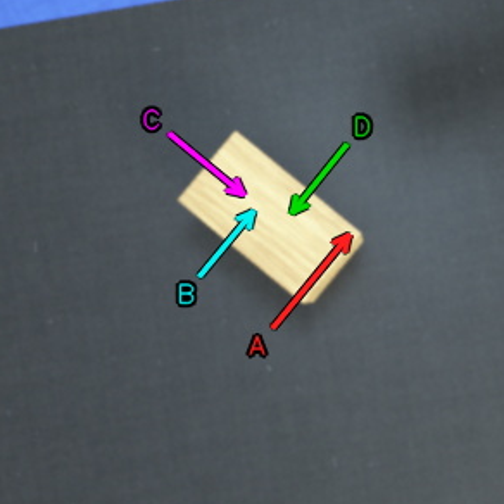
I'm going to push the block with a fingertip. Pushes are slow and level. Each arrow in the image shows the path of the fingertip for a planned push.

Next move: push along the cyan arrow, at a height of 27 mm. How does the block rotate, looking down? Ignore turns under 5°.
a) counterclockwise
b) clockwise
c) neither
b
